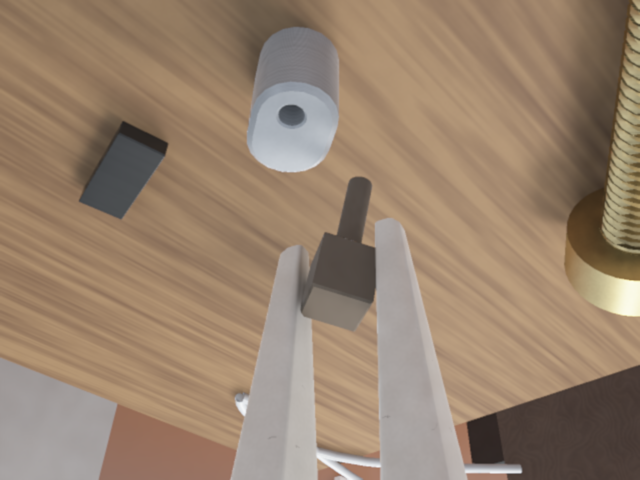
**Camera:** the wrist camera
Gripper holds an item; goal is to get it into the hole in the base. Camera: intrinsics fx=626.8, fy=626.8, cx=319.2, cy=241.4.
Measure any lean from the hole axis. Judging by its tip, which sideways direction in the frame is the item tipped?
Right
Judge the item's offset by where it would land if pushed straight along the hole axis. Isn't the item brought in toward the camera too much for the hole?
No
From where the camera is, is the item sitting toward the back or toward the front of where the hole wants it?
back
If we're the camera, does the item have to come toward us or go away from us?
toward us
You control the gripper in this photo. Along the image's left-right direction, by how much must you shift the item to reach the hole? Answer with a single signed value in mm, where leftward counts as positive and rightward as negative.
+17.3 mm
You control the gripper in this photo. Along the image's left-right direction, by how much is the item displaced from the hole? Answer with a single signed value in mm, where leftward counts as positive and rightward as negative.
-17.3 mm
